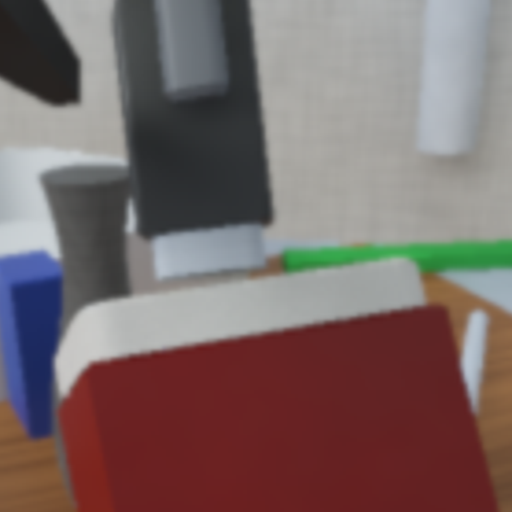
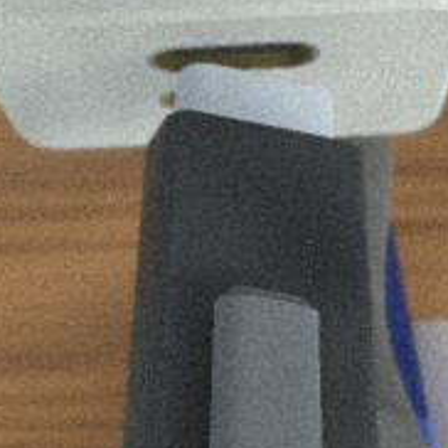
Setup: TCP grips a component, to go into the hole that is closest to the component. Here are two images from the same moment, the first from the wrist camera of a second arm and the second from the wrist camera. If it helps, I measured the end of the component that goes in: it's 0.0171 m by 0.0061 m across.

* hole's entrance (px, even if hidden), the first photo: (228, 298)
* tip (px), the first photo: (211, 274)
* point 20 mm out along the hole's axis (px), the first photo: (201, 178)
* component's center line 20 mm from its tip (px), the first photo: (197, 145)
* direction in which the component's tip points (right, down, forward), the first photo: [0.11, 0.99, 0.02]
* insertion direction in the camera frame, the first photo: [0.21, 0.97, -0.12]
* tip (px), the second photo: (254, 86)
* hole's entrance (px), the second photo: (233, 57)
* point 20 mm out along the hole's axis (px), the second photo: (241, 245)
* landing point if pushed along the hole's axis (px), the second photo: (253, 52)
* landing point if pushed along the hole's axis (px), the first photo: (217, 298)
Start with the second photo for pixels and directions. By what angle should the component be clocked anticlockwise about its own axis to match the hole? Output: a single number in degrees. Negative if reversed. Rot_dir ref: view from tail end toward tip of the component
+22
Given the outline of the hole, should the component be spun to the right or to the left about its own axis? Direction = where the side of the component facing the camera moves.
left
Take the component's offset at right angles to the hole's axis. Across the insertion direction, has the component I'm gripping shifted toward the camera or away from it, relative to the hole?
It has shifted toward the camera.
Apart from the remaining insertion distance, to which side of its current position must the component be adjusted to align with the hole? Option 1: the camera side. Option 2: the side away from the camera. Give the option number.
2
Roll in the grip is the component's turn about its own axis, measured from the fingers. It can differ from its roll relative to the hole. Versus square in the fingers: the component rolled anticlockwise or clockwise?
anticlockwise
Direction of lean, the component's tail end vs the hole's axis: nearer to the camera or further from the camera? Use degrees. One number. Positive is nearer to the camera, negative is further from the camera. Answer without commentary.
+9
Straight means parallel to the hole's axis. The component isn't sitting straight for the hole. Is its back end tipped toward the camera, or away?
Toward
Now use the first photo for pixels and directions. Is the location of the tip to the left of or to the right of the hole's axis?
left
